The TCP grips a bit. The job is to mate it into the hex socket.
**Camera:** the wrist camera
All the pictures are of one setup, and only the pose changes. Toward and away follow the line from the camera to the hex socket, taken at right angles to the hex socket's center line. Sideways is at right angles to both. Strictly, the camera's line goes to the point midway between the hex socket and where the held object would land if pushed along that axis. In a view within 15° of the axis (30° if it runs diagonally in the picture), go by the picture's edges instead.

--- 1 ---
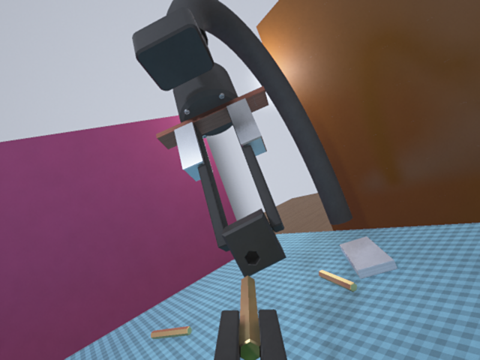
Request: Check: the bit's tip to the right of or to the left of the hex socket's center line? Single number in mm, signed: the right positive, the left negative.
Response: -3.0

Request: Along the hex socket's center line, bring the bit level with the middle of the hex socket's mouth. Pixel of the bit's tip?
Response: x=248, y=273

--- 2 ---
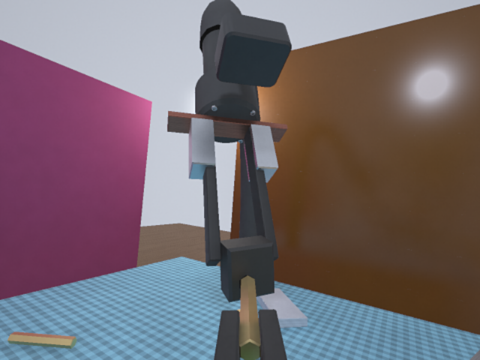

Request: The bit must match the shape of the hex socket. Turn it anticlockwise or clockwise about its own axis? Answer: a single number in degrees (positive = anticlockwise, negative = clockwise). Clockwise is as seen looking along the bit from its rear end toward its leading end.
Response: 0

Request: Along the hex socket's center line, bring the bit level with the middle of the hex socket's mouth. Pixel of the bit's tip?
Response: x=246, y=281

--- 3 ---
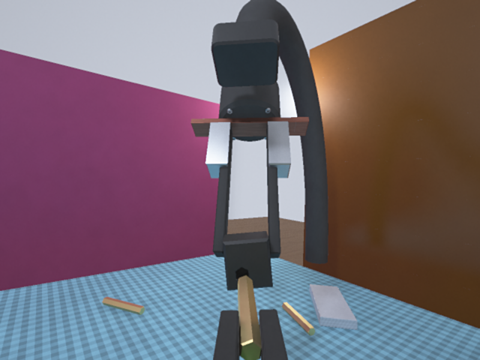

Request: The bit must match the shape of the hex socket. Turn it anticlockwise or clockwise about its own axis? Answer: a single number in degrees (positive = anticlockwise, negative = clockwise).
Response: 14

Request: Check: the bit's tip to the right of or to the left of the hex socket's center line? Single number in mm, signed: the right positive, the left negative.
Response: 1.7

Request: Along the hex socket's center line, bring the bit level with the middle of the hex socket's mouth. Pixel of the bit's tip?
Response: x=244, y=272

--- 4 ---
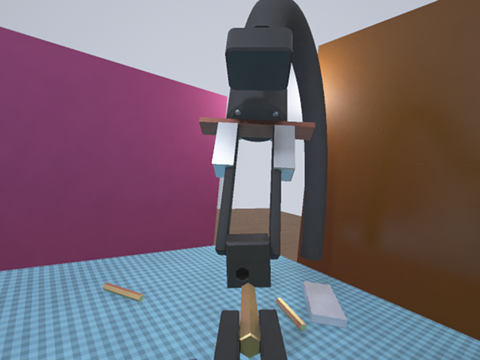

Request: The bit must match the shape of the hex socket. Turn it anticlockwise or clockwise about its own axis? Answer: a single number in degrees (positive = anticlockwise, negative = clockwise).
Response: 4

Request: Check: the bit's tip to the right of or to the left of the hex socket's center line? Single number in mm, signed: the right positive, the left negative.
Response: 3.6

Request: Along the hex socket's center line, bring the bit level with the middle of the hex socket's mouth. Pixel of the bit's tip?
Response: x=247, y=273

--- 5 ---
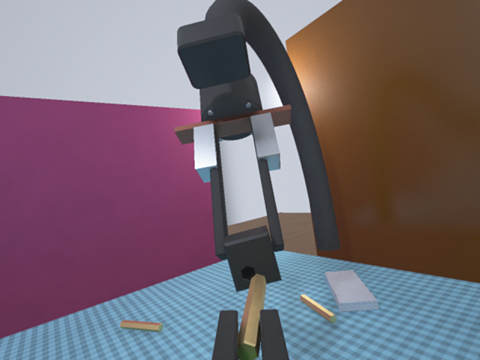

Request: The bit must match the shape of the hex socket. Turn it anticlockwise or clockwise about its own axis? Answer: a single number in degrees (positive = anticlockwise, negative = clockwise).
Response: 1

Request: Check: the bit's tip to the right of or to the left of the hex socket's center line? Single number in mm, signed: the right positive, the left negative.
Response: 6.2

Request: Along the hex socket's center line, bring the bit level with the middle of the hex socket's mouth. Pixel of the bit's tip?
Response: x=257, y=273

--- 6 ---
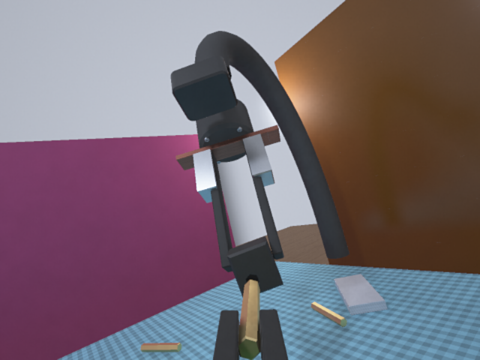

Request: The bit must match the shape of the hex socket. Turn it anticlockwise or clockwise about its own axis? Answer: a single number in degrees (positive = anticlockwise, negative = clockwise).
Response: 5

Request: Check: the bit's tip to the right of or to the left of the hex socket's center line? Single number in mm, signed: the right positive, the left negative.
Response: -0.3

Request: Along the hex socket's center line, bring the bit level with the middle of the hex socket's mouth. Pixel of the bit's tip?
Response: x=252, y=271
